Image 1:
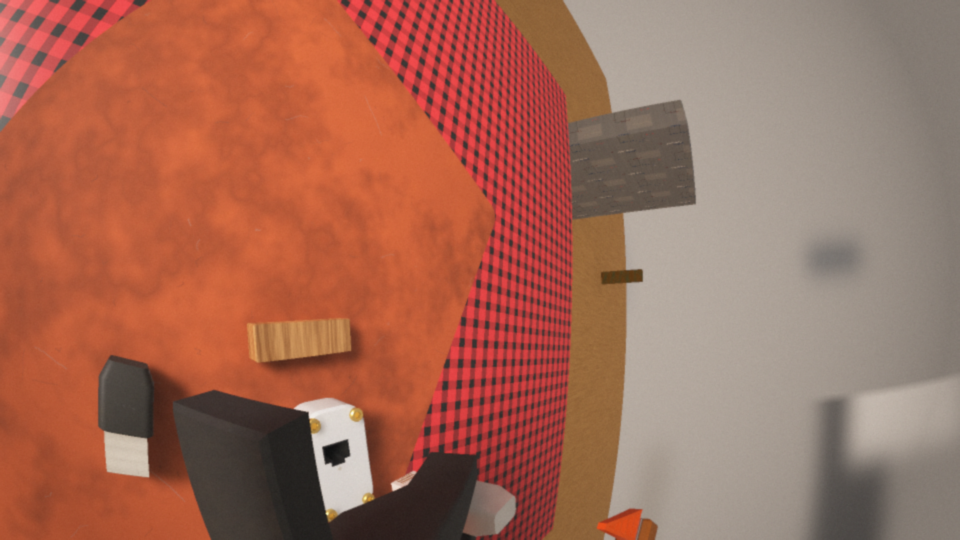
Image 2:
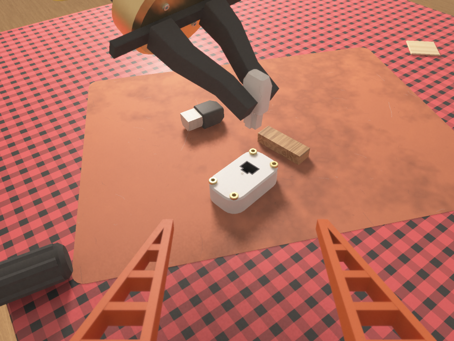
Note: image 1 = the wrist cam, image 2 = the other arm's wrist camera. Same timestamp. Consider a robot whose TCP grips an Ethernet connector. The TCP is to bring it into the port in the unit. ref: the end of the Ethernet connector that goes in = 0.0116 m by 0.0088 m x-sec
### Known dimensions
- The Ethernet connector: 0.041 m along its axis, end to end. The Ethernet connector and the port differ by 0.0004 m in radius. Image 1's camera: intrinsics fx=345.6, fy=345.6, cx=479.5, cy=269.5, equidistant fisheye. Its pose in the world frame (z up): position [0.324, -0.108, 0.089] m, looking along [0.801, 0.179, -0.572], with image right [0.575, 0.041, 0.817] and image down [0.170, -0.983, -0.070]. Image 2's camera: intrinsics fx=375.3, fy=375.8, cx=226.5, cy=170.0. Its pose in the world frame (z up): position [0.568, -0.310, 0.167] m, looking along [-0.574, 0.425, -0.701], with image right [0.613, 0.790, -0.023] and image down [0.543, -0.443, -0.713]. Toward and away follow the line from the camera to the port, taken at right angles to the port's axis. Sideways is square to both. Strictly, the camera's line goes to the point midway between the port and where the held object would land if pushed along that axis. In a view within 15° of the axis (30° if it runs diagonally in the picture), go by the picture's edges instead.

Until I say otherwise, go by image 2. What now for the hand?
Tilt the Ethernet connector's rear end 4.5 degrees left, pivoting on its tip. Shift the Ethernet connector 1 mm left. Then push it straight in.

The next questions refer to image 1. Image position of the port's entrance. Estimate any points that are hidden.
(336, 451)

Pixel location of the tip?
(403, 484)

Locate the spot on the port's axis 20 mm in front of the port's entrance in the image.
(362, 466)

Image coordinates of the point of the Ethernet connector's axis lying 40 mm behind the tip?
(503, 514)

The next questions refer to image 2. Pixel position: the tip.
(252, 124)

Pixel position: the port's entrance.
(249, 167)

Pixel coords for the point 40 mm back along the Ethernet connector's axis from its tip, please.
(258, 75)

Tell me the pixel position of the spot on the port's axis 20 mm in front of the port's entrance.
(250, 148)

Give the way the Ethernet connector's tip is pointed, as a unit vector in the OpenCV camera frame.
[-0.05, 0.69, 0.72]

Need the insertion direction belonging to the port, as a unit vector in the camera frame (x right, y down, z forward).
[0.02, 0.71, 0.70]

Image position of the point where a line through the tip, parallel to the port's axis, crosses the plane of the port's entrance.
(250, 167)

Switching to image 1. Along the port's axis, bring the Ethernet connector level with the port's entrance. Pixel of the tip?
(337, 449)
